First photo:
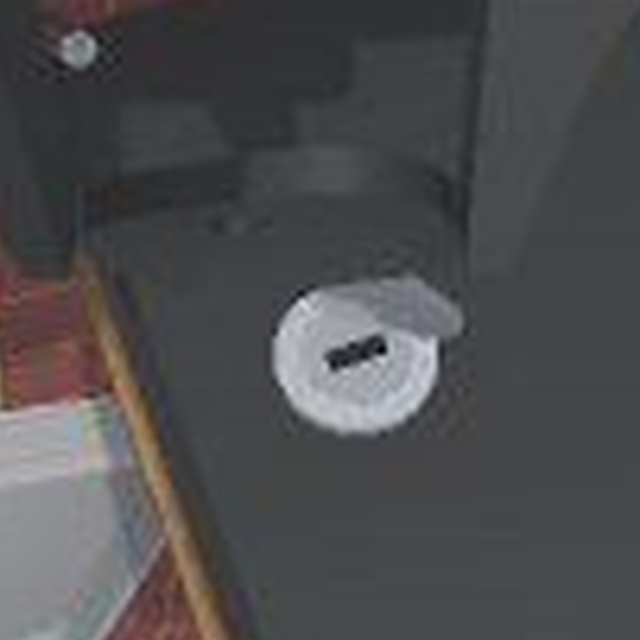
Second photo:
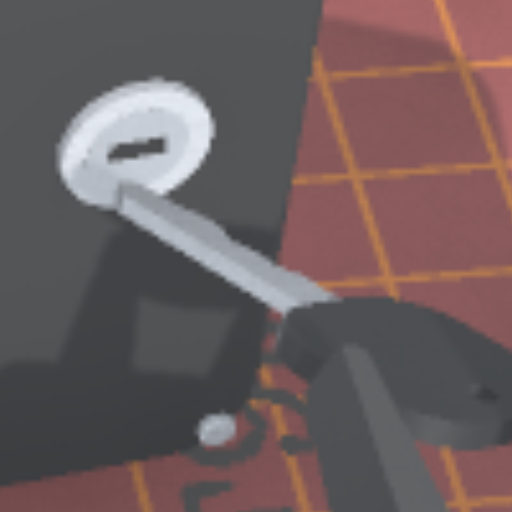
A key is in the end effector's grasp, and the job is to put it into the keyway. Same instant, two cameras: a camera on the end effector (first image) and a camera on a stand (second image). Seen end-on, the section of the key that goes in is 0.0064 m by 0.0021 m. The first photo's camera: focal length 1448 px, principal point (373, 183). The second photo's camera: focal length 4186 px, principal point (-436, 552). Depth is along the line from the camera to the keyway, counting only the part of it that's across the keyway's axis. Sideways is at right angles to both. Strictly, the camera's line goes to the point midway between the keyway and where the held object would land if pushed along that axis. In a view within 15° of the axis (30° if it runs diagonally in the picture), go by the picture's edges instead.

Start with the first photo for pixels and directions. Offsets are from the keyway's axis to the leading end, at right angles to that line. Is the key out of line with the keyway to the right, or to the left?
right
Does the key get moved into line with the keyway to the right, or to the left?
left
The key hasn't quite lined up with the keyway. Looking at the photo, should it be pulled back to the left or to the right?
It should be pulled back to the left.
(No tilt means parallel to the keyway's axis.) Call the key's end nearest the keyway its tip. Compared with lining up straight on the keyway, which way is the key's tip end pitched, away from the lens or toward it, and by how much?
Away from the lens, 20°
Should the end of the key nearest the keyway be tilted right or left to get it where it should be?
left
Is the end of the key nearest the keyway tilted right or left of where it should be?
right
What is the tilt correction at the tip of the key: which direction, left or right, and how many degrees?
Left, 18°
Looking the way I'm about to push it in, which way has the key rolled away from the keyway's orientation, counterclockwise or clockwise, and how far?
Clockwise, 22°.
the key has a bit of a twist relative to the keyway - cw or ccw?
cw
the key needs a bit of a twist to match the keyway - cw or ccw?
ccw
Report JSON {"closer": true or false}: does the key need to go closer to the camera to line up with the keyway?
{"closer": false}
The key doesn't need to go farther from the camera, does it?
Yes, it does.
